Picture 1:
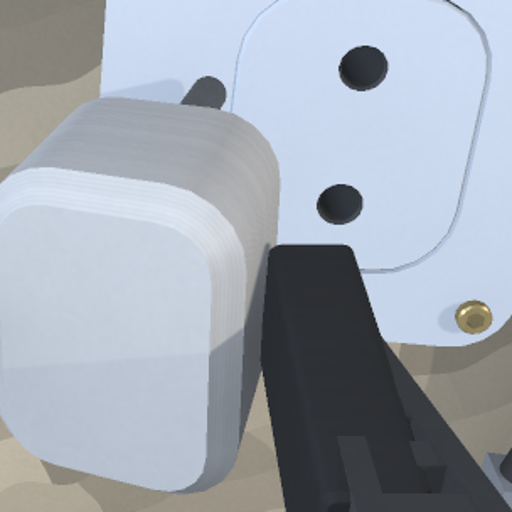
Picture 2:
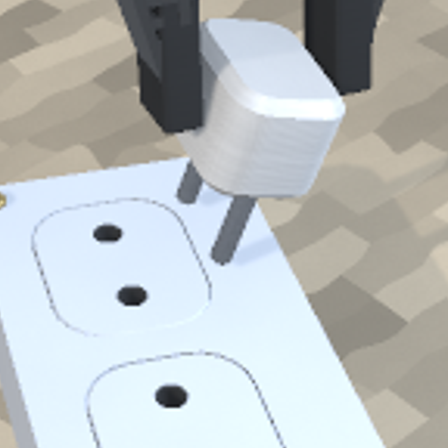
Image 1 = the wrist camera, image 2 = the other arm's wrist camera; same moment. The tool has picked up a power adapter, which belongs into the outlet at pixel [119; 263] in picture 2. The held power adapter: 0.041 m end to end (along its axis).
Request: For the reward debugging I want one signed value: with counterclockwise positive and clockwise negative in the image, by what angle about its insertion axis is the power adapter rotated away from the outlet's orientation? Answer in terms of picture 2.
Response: 4°
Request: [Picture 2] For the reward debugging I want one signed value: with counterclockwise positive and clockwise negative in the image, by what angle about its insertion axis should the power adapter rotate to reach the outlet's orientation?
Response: -4°
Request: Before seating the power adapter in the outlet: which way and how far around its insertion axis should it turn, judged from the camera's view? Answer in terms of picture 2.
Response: clockwise 4°
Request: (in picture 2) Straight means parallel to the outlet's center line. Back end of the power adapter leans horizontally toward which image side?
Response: Right
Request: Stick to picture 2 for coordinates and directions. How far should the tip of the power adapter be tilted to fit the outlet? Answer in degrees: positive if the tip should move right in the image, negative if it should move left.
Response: +15°
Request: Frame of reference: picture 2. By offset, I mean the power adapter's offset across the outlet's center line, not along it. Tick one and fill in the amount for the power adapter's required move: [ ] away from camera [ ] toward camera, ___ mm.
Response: Toward camera, 9 mm
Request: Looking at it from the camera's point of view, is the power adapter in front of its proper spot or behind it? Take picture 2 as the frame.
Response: behind
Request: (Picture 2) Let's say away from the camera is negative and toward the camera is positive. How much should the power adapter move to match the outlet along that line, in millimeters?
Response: +9 mm
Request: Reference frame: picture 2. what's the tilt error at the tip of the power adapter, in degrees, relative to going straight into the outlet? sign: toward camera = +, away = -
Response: +5°
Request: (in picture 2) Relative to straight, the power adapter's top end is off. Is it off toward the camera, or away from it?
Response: away
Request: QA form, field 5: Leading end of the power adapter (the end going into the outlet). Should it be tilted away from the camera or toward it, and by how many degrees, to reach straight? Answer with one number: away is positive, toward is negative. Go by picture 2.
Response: 5°
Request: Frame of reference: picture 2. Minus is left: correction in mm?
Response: -16 mm
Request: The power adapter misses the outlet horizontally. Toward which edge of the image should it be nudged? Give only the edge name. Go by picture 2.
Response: left
